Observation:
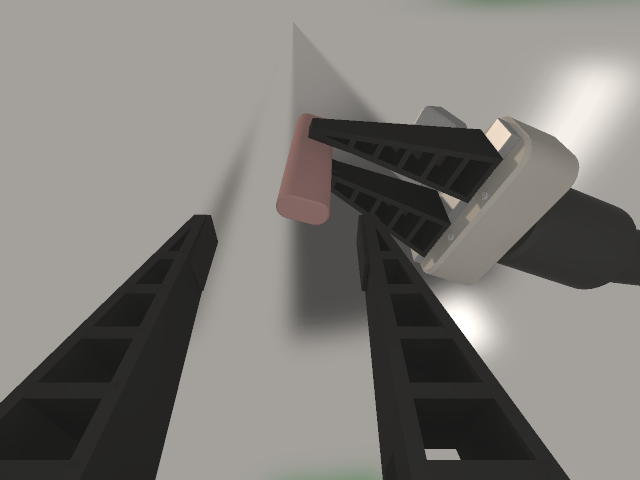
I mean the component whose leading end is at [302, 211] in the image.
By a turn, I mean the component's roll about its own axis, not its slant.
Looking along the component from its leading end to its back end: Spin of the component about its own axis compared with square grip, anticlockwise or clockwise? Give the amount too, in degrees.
anticlockwise, 6°

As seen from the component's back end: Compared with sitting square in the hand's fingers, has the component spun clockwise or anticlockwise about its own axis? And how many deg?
clockwise, 6°

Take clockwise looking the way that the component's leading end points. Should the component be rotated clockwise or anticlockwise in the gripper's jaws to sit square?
anticlockwise
